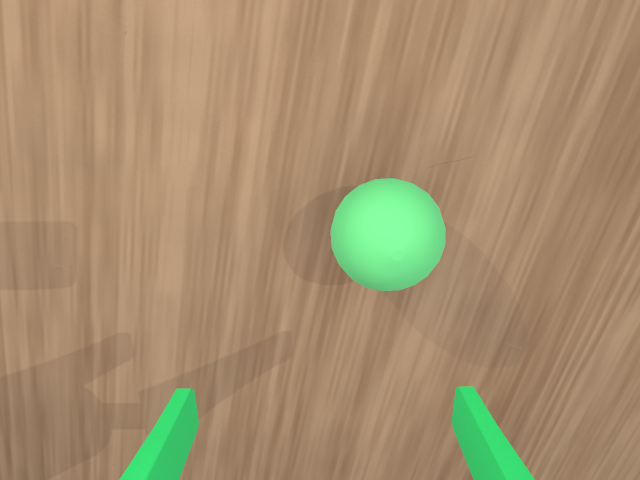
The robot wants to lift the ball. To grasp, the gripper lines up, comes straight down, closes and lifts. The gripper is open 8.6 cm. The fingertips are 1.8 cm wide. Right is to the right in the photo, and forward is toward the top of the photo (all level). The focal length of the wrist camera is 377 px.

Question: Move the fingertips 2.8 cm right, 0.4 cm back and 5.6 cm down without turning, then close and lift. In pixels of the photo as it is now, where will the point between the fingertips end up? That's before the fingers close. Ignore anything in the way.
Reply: [382, 326]

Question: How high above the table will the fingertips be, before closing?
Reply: 3.4 cm

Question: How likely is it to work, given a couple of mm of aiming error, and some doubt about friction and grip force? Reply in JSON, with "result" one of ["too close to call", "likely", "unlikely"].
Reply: {"result": "unlikely"}

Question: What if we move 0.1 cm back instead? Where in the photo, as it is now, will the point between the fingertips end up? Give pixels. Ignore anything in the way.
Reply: [324, 408]

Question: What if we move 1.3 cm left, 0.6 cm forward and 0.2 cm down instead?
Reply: [286, 387]

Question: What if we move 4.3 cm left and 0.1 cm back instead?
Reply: [196, 407]

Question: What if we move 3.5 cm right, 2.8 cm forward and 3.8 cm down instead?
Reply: [410, 280]
